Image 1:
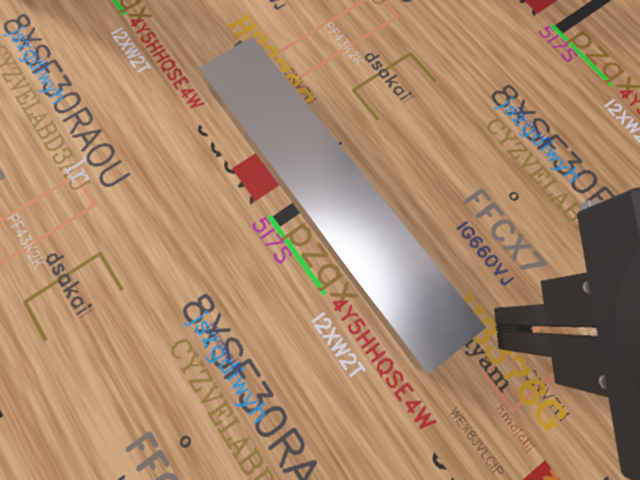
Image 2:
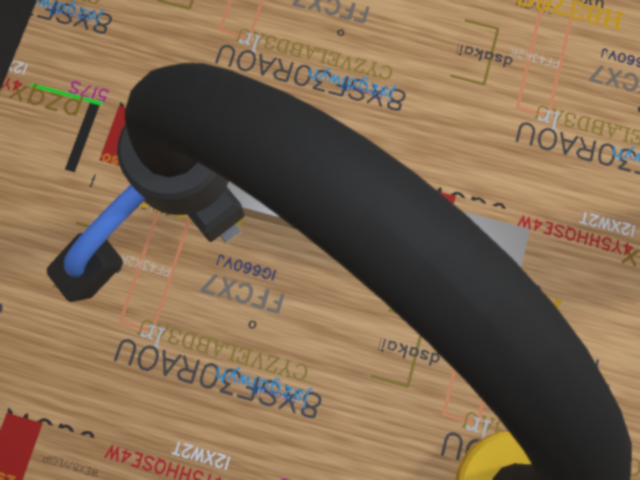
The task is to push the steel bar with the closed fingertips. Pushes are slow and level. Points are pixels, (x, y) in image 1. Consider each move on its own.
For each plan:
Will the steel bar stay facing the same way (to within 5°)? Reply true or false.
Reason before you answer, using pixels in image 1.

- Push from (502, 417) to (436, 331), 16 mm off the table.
Center of mass: (330, 194)
The line of the push goes through the center of mass.
That leaves almost no lever to turn it.
Answer: true

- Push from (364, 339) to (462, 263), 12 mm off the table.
Center of mass: (330, 194)
Looking along the push, its line passes 89 mm right of the center of mass.
Pushing on the right turns it counterclockwise.
Answer: false
